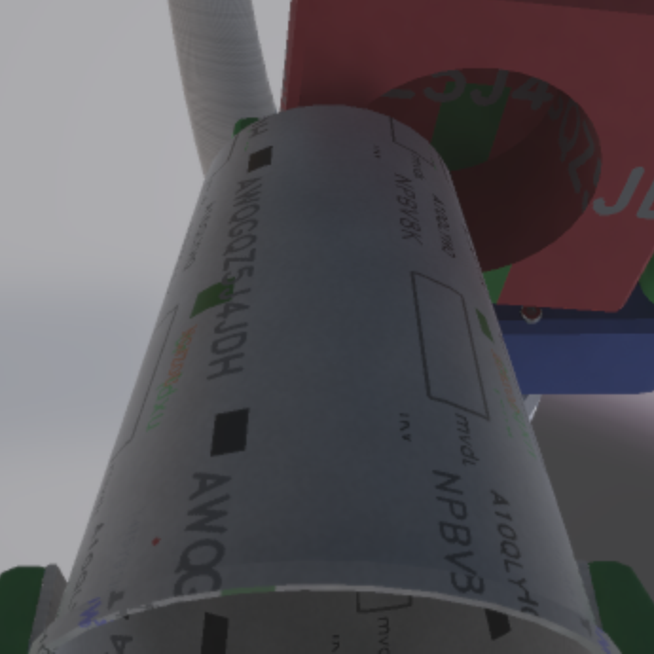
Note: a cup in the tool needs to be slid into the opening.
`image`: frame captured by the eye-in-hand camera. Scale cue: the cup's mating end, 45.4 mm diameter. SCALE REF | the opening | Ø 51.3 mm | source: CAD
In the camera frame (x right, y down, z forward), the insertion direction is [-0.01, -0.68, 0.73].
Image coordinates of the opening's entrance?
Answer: (460, 183)
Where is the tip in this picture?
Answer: (328, 209)
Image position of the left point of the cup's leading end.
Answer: (205, 221)
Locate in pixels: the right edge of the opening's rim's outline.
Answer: (601, 168)
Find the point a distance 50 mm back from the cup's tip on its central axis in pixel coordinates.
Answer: (326, 455)
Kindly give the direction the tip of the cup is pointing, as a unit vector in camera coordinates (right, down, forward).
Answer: [0.01, -0.65, 0.76]
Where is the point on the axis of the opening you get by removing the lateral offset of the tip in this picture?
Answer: (465, 207)
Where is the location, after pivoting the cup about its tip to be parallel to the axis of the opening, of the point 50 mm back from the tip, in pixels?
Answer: (332, 462)
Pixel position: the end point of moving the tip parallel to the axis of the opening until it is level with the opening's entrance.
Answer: (327, 185)
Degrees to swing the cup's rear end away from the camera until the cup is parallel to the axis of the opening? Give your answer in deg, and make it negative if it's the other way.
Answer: +2
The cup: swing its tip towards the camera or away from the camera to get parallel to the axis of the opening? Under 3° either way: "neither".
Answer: neither
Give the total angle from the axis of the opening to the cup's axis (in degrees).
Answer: 2°
